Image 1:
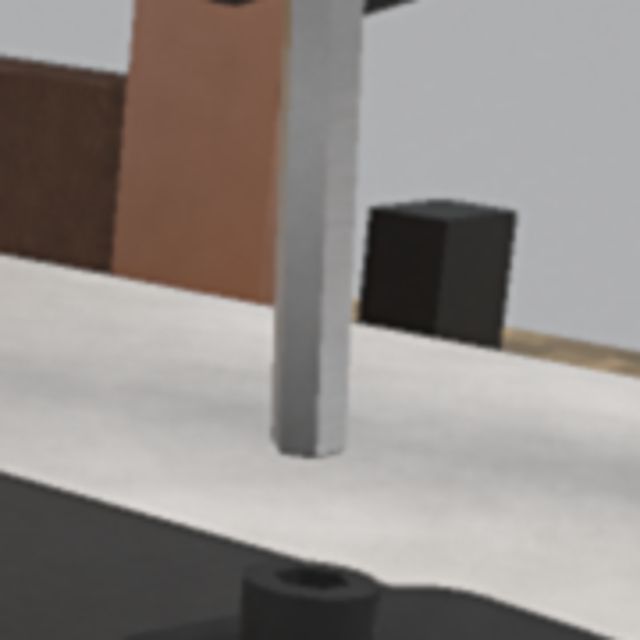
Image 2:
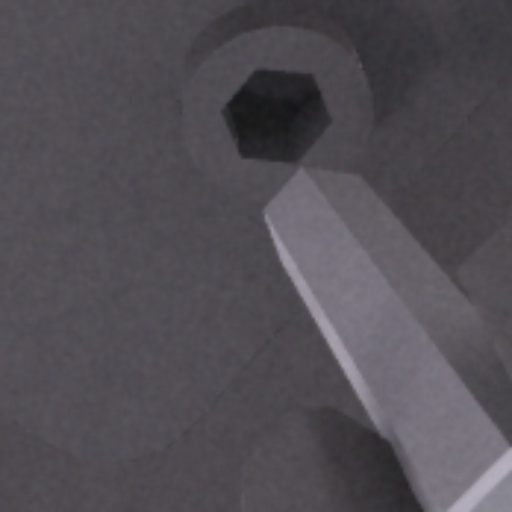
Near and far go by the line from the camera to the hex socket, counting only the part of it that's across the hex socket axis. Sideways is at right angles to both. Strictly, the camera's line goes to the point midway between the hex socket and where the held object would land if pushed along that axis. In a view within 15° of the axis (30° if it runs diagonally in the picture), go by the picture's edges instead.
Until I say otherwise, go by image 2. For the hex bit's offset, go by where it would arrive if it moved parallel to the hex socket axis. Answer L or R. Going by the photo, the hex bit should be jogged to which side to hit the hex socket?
L
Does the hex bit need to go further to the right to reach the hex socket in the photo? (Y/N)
N
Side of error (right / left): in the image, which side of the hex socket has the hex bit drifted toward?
Right
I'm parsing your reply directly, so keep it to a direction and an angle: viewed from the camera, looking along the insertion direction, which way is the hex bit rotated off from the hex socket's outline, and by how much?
clockwise 3°
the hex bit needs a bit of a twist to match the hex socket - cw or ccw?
ccw
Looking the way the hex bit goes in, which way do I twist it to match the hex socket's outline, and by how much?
Counterclockwise, 3°
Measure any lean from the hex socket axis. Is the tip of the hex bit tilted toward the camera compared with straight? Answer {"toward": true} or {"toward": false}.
{"toward": false}
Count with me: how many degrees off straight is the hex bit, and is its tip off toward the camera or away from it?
6 degrees, away from the camera.
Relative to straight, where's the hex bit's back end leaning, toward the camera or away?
It's leaning toward the camera.
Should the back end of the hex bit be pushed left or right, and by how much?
Left, 5°
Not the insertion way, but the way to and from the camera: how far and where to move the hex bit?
4.9 mm closer to the camera
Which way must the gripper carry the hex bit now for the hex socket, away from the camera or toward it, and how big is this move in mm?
Toward the camera, 4.9 mm.
